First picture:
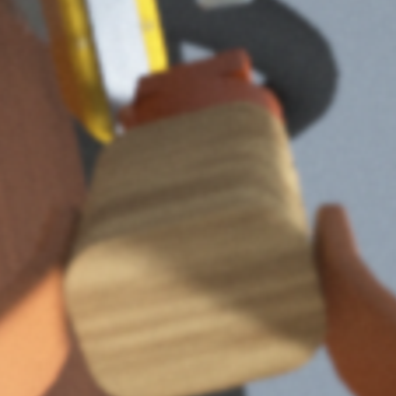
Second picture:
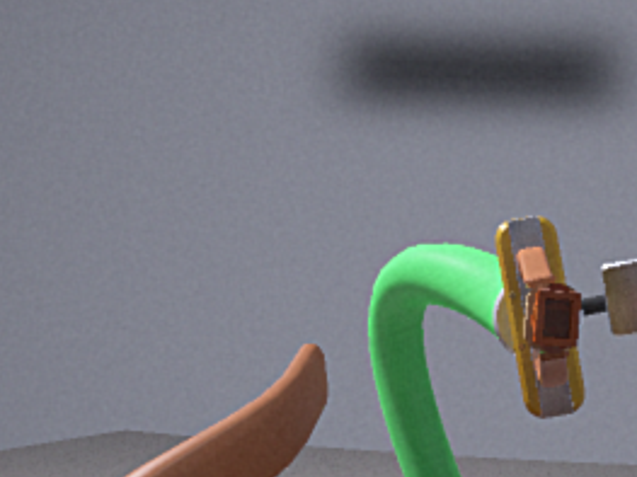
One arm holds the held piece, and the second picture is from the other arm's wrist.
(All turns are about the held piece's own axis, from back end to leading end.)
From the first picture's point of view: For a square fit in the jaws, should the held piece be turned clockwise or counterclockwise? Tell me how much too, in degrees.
Clockwise, 15°
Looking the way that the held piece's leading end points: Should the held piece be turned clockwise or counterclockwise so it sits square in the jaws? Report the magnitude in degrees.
Clockwise, 15°
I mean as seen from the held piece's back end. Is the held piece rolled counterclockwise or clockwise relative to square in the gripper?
Counterclockwise
